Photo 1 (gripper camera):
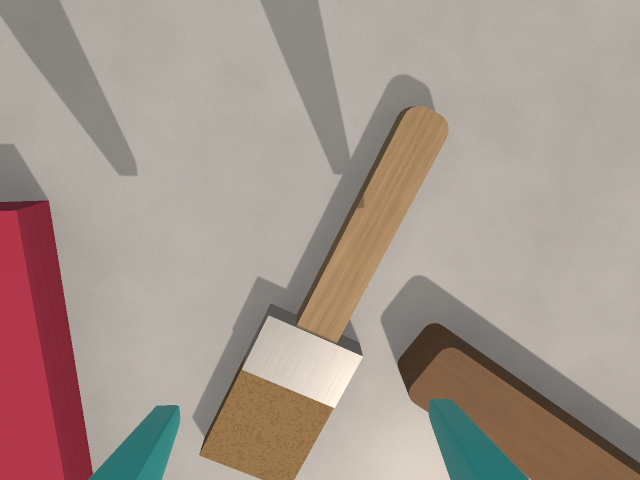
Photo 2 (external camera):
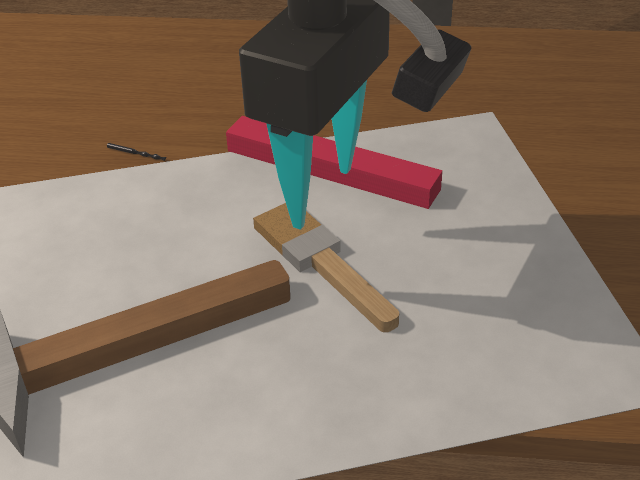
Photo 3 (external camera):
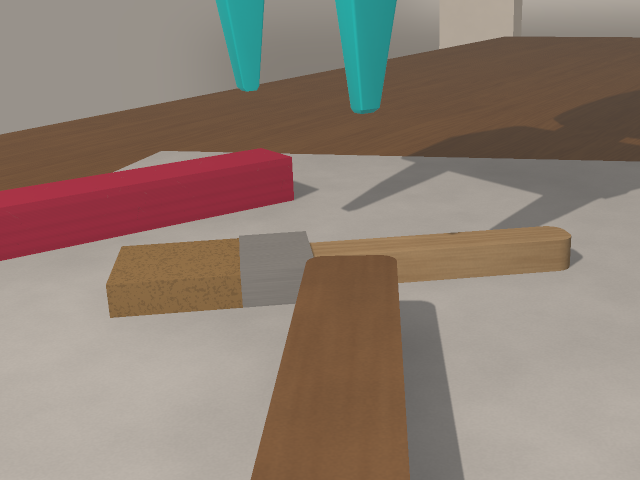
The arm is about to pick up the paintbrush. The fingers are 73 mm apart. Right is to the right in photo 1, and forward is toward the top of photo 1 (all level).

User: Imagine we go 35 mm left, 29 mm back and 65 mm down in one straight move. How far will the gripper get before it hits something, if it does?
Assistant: About 65 mm
